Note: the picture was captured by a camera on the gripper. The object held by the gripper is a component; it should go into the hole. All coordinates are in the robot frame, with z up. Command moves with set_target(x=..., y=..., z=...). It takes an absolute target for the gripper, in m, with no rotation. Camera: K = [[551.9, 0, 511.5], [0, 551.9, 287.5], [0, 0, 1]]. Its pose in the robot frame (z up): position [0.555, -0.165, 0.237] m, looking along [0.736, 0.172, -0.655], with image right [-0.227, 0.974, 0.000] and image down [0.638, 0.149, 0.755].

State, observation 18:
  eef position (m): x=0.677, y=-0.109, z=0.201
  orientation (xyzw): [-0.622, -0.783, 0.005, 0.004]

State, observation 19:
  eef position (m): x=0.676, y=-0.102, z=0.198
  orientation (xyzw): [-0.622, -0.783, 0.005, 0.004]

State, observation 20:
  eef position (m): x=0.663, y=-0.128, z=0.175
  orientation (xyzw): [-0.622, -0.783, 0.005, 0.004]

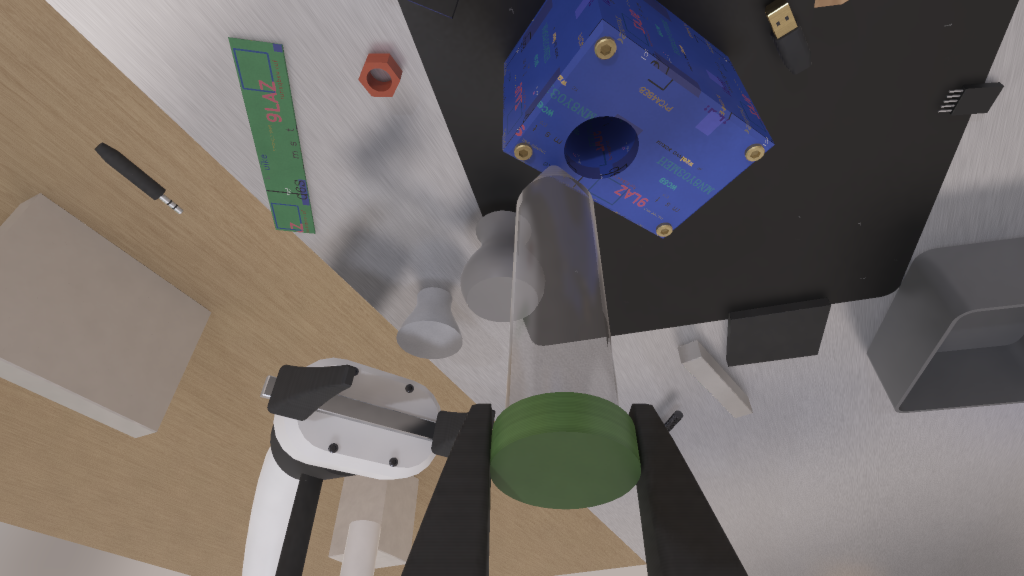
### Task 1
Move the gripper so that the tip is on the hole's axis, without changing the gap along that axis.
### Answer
set_target(x=0.651, y=-0.114, z=0.175)
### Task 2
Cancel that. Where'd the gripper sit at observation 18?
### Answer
x=0.677, y=-0.109, z=0.201
